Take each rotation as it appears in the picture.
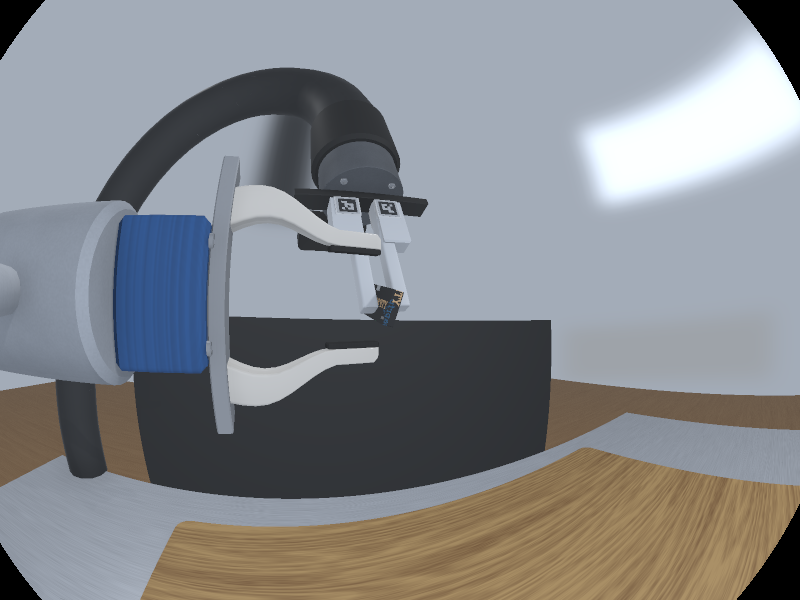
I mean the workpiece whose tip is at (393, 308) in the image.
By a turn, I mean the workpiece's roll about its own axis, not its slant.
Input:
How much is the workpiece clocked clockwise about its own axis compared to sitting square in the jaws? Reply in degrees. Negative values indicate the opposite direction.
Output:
18
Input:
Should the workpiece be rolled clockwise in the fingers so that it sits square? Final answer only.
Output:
no
